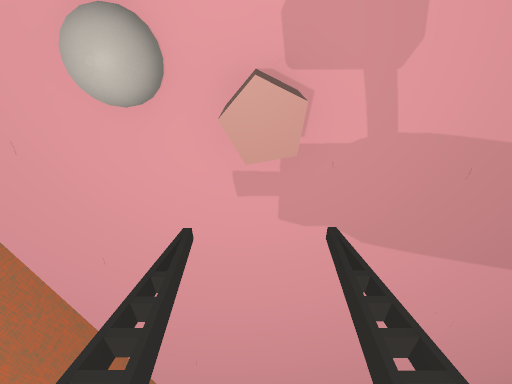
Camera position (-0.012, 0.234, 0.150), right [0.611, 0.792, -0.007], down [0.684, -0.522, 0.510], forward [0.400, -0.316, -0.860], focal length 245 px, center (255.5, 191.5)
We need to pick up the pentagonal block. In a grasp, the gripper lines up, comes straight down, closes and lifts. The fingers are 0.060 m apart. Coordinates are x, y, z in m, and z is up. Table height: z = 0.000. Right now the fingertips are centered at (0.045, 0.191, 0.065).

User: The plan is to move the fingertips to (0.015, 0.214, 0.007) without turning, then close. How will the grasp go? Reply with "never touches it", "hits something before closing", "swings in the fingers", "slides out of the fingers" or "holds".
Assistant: holds

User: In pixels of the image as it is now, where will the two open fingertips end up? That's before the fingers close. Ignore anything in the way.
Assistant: (206, 115) and (311, 114)

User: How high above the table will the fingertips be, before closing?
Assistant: 0.007 m
